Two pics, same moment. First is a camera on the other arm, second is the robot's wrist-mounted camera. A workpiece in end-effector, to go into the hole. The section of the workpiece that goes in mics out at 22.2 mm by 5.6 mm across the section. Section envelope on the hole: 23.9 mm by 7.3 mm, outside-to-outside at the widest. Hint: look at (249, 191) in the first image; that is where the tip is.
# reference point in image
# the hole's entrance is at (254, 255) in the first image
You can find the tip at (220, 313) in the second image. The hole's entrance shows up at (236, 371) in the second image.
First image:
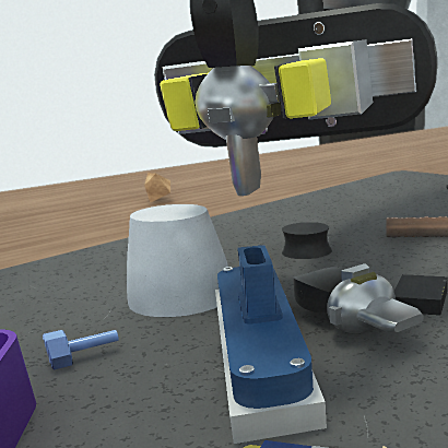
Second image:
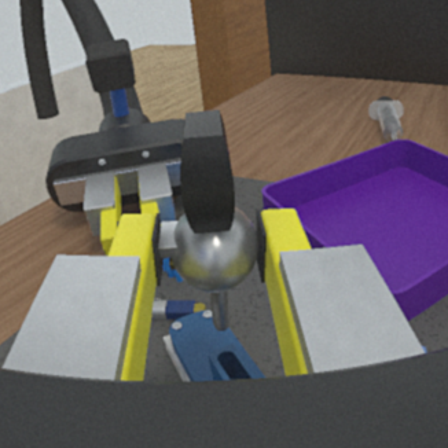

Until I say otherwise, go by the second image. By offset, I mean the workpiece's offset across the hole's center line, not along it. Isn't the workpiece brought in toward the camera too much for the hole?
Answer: No

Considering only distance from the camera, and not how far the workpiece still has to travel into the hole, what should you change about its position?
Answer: Move it closer to the camera

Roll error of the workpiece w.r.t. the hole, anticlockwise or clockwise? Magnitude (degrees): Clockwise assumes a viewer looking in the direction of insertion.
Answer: Clockwise, 23 deg

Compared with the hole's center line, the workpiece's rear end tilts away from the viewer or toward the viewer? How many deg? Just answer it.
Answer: Toward, 1 deg

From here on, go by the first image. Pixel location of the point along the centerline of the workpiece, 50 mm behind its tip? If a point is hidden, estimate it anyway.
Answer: (229, 42)

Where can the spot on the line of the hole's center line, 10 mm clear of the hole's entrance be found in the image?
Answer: (251, 231)

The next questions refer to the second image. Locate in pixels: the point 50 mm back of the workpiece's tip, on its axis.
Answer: (209, 191)

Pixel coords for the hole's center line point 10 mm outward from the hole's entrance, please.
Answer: (233, 356)

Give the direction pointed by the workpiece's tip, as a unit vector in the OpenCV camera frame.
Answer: [0.08, 0.94, 0.34]

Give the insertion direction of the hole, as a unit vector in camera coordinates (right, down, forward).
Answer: [0.12, 0.94, 0.33]

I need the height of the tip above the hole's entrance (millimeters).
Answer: 27.0 mm

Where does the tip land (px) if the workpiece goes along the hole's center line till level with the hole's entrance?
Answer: (228, 359)

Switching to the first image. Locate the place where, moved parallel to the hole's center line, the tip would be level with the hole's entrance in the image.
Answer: (256, 260)

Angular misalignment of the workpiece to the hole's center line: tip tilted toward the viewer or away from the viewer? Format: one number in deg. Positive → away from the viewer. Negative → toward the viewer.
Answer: -1
